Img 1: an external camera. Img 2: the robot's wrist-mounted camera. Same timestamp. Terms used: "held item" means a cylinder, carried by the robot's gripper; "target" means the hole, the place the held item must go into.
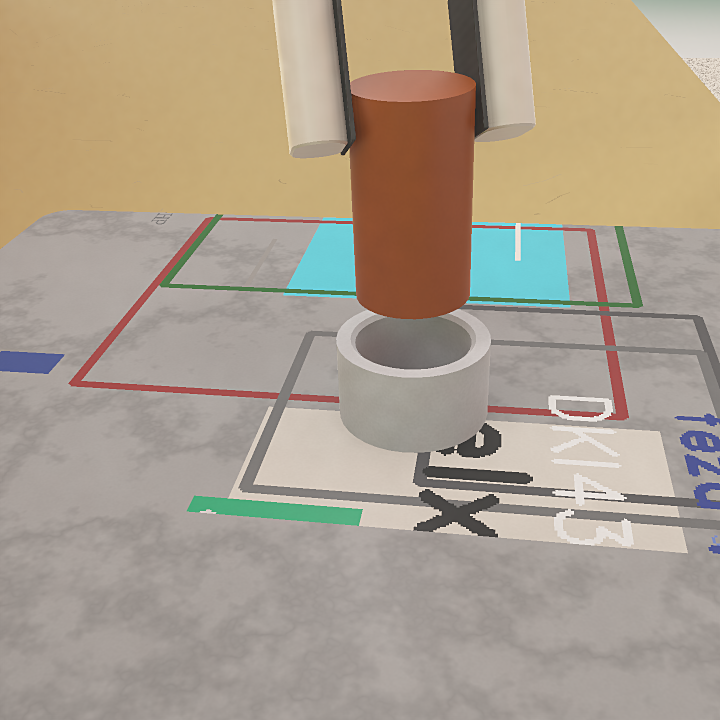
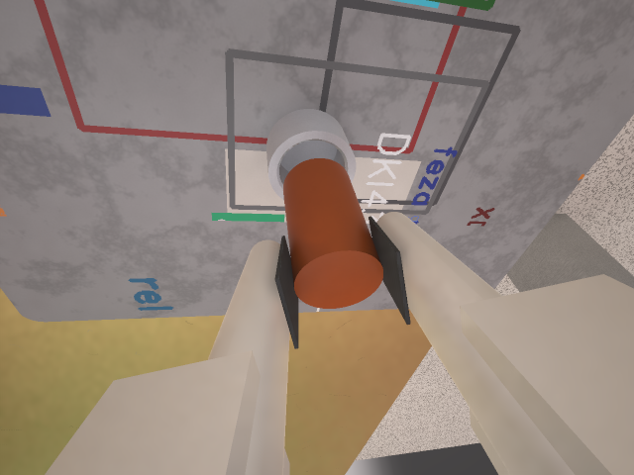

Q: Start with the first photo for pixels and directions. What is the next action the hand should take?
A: It's lined up and straight, so push it straight in.
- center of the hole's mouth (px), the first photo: (413, 337)
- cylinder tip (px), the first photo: (412, 292)
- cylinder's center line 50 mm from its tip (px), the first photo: (411, 98)
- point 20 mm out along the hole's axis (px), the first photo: (413, 269)
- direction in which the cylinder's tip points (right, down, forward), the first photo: [0.04, 0.86, 0.51]
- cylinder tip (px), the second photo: (316, 187)
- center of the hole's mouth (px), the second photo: (312, 172)
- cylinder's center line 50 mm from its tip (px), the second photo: (337, 274)
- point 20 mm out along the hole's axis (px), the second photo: (319, 197)
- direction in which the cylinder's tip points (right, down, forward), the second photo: [-0.14, -0.69, 0.71]
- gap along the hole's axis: 13 mm
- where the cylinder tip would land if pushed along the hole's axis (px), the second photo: (312, 171)
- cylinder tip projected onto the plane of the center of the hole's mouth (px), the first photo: (412, 336)
